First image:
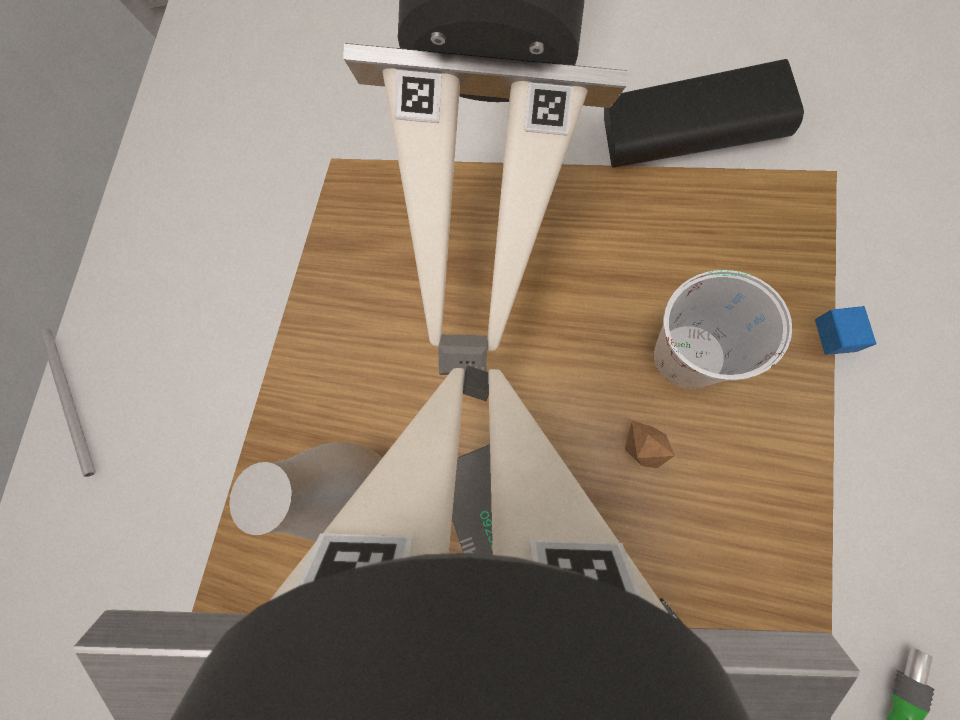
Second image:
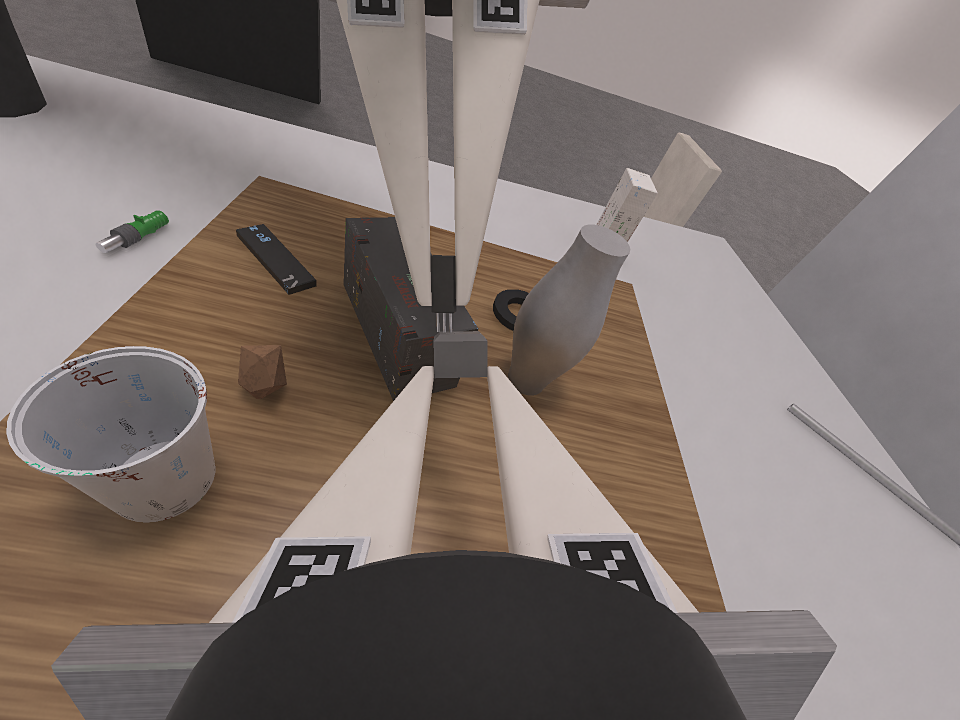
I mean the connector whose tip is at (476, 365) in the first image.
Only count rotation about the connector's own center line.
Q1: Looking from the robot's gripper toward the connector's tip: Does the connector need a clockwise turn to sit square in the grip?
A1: no
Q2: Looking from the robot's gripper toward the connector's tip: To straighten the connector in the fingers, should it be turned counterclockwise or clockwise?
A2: counterclockwise
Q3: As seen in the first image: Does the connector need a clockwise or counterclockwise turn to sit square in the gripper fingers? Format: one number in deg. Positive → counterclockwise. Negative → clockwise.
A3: +18
